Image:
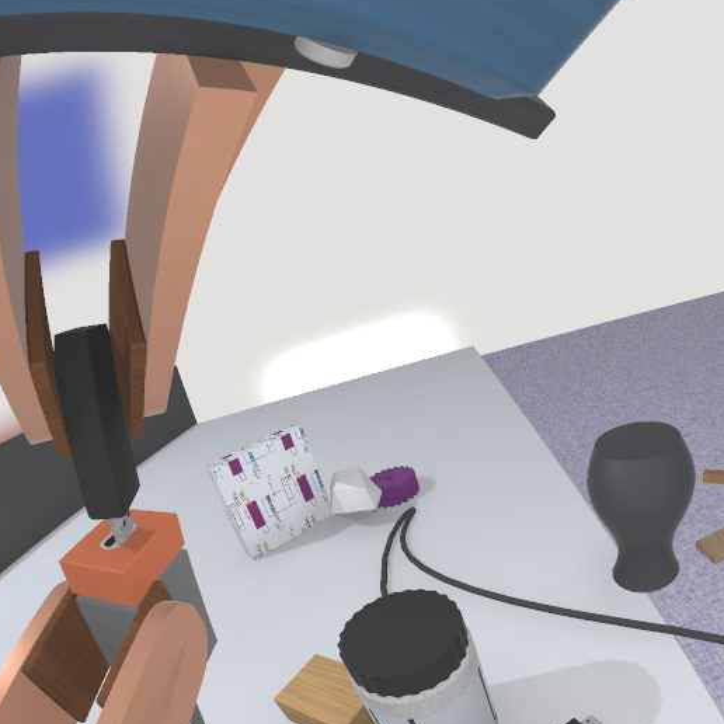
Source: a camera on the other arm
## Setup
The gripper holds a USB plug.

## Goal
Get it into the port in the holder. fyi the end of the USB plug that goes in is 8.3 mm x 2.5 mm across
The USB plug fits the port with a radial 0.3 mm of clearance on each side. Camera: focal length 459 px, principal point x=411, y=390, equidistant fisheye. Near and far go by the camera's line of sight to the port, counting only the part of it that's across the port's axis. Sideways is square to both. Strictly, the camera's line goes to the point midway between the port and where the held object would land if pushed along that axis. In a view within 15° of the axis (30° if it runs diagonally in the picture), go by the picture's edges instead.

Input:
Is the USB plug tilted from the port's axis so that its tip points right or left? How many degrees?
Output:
0.4 degrees left
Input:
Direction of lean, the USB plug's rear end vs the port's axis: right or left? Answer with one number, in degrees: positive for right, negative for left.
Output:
0.4
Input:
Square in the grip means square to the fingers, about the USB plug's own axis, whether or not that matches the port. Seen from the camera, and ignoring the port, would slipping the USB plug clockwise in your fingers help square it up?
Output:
No
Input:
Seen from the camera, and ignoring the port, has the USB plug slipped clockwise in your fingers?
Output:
Yes
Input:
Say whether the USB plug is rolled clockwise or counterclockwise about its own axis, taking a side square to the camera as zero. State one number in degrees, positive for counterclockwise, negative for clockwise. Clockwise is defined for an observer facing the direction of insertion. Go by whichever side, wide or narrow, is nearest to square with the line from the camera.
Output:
-23.2
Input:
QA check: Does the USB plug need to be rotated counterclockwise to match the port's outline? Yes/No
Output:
No
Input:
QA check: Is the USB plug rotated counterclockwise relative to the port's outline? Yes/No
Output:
Yes
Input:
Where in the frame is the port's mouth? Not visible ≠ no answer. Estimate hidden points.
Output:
x=118, y=535
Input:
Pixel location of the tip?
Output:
x=125, y=533
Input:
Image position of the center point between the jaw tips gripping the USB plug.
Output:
x=90, y=396
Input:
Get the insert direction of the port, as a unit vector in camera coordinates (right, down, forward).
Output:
[0.03, 0.97, 0.26]
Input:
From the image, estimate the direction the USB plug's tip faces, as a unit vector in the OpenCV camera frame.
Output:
[0.02, 0.97, 0.26]
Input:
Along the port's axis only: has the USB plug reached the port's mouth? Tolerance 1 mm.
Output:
yes
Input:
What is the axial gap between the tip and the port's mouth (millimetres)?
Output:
0.7
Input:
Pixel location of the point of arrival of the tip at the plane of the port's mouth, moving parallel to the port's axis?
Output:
x=126, y=536
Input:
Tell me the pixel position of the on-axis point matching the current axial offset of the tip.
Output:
x=117, y=532
